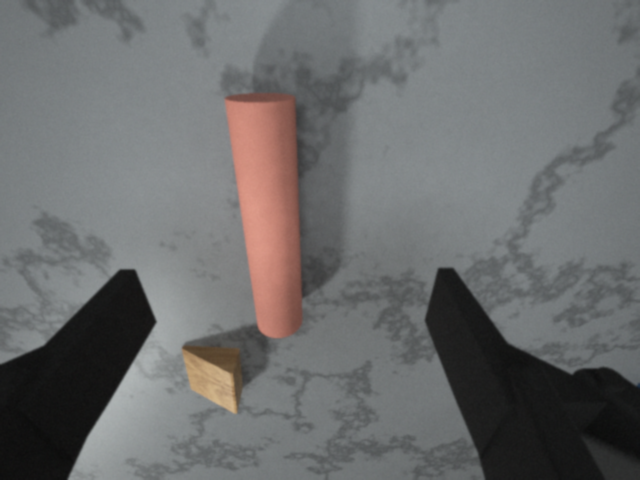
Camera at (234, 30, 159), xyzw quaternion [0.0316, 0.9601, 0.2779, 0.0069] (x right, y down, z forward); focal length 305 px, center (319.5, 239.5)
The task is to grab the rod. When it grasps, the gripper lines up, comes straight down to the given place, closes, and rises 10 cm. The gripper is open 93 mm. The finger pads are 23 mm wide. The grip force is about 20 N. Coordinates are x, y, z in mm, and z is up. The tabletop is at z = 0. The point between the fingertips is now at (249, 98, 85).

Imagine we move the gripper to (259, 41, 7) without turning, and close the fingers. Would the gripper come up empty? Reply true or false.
false
